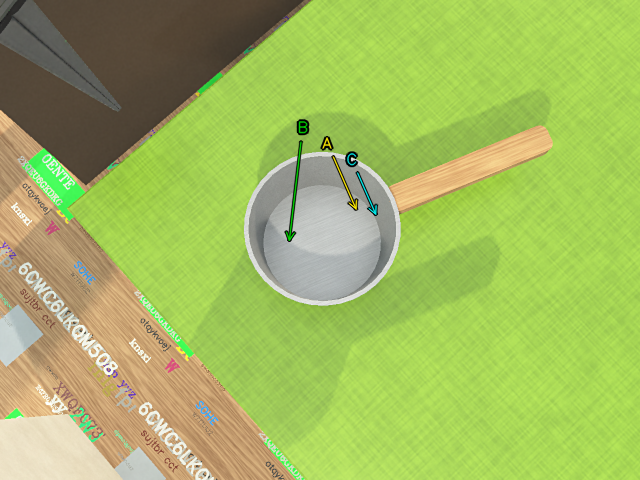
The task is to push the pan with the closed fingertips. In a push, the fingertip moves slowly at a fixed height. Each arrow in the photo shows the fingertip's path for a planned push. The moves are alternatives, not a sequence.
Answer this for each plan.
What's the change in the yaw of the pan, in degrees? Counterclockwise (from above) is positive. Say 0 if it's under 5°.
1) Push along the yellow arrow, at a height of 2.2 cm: -13
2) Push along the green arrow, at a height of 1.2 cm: 34
